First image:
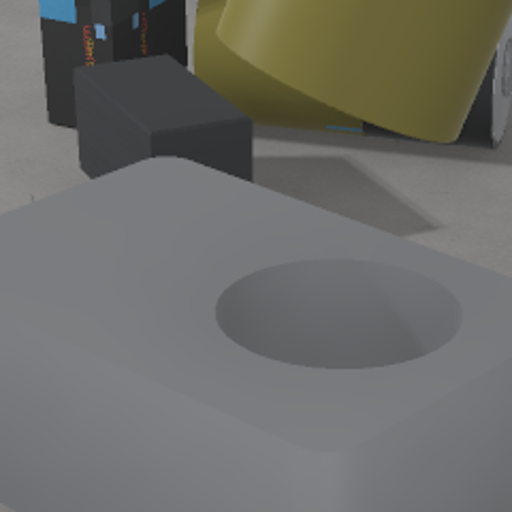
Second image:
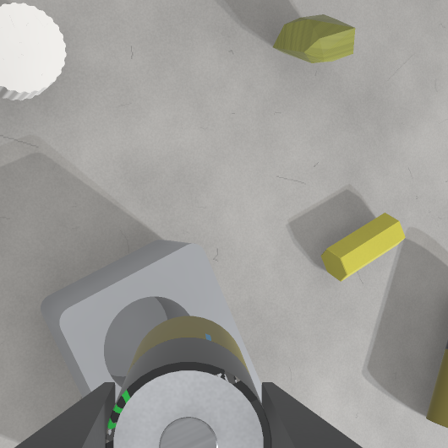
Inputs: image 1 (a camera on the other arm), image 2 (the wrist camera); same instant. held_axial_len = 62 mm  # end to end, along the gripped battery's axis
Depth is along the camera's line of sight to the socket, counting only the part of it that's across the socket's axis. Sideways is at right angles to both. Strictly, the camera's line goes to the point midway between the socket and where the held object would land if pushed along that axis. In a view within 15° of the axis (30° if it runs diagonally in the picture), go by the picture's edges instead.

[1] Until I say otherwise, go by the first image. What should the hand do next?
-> Swing the gripped battery's tail end 22° left and 9° closer to the camera, pivoting on its tip. Move the gripped battery 0.7 mm right and 1.4 mm closer to the camera. Then guide it straight in.
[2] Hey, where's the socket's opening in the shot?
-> (339, 311)
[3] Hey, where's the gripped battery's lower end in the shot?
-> (337, 86)
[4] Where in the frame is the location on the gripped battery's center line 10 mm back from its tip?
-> (368, 11)
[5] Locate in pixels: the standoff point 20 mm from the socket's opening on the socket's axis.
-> (341, 170)
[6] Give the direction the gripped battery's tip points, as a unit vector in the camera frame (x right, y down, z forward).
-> [-0.40, 0.83, 0.40]
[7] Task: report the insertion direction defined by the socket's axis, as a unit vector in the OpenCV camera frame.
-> [-0.03, 0.81, 0.58]
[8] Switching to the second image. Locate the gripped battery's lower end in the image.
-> (188, 371)
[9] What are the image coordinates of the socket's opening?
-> (152, 346)
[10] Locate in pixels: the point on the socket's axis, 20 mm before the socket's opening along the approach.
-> (174, 358)
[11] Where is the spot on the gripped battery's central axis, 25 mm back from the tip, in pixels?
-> (188, 395)
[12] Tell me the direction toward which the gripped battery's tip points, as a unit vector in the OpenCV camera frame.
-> [0.00, 0.00, 1.00]
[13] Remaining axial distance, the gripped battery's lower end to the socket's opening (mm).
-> 30.5 mm
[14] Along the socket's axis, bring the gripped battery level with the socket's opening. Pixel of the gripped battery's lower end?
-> (152, 350)
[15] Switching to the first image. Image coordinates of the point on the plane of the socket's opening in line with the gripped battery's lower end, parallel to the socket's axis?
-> (334, 306)
